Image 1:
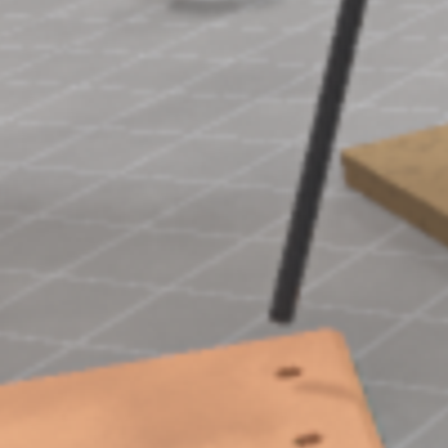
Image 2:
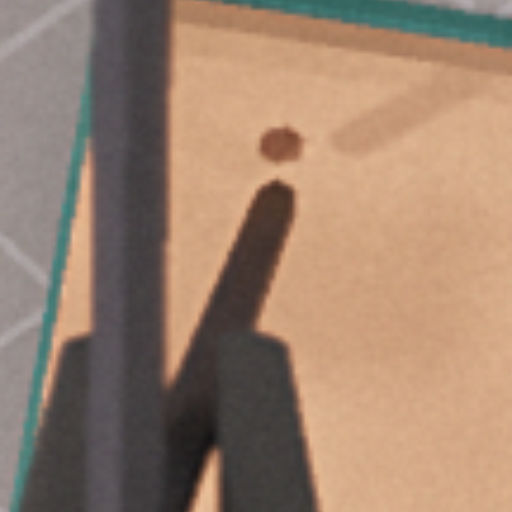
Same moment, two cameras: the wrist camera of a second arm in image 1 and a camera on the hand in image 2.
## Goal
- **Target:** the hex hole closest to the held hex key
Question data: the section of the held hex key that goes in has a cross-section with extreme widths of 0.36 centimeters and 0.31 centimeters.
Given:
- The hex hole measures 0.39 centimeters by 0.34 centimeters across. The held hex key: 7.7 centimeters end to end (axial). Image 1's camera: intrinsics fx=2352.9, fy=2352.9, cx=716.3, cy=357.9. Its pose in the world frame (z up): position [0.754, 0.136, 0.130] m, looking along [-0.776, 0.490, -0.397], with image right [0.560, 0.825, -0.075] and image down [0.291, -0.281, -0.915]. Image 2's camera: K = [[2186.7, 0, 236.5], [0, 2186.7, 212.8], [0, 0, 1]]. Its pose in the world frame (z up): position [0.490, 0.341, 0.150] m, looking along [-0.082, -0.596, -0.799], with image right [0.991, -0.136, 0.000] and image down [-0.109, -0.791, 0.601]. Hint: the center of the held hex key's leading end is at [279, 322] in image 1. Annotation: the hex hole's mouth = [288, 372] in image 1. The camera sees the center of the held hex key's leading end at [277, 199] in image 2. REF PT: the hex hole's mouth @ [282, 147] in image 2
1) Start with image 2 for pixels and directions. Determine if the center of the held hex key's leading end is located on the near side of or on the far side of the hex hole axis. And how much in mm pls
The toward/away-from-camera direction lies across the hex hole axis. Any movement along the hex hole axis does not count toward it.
0.1 mm to the near side

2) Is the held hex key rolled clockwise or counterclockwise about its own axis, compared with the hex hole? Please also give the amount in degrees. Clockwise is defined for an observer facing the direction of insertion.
Unclear from this view: probably between 16 deg clockwise and 15 deg counterclockwise. A closer look or another angle would help.

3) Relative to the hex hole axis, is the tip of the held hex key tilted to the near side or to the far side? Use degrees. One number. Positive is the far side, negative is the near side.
+24

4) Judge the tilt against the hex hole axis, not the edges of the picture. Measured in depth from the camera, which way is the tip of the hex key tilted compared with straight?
Away from the camera

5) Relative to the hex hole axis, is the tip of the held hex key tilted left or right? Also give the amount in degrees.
5 deg right

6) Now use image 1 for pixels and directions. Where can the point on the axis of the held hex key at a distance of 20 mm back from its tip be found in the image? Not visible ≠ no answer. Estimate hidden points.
[313, 175]

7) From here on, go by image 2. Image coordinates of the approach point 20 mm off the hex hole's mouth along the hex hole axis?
[286, 307]

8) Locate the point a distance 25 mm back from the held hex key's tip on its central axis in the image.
[244, 283]

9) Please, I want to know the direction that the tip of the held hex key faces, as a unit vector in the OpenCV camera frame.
[0.10, -0.23, 0.97]

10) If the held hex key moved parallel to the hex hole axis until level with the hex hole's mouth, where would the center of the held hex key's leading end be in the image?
[275, 146]

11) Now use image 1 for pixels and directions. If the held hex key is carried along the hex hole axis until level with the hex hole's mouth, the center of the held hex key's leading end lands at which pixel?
[287, 371]
